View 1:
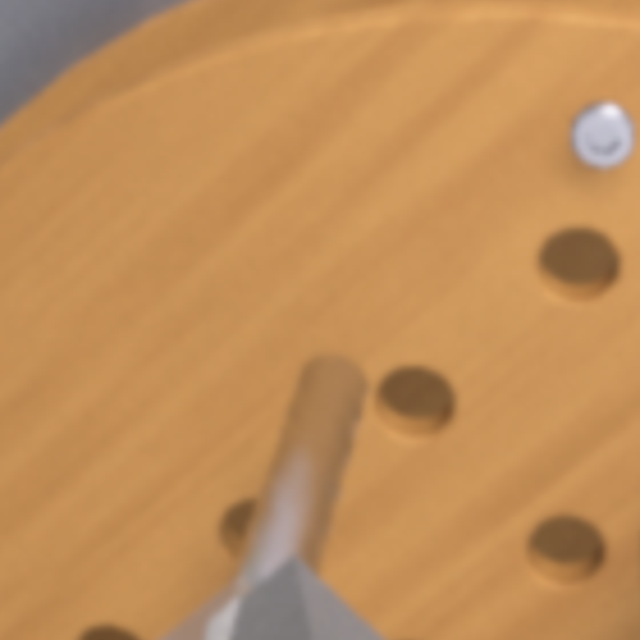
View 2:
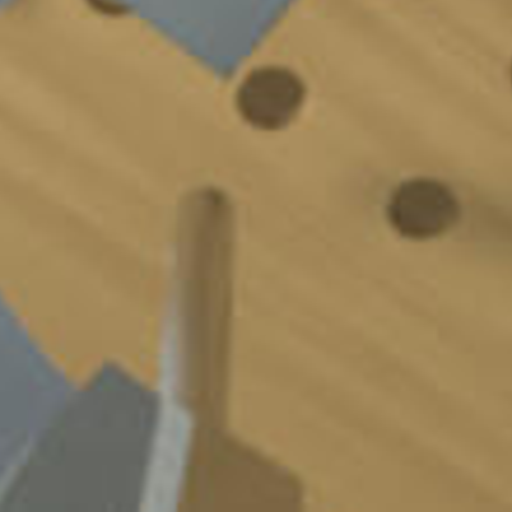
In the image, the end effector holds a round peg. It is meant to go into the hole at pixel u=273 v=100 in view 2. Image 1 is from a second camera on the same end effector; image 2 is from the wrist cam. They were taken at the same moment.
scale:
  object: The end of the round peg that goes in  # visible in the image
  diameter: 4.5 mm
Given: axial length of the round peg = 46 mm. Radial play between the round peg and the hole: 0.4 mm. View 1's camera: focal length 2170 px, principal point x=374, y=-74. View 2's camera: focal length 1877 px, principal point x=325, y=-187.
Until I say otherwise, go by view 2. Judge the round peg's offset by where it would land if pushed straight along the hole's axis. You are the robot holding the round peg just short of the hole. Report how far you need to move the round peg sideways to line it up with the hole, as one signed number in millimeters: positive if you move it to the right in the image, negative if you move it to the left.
+4 mm
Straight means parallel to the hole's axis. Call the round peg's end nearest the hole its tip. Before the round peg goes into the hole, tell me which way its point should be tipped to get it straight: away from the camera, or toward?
Away
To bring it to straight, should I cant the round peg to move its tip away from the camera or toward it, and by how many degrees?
Tip away from the camera, 2.4°
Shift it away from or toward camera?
Toward
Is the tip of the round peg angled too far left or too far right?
Too far left
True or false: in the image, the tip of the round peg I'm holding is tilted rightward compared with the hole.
False
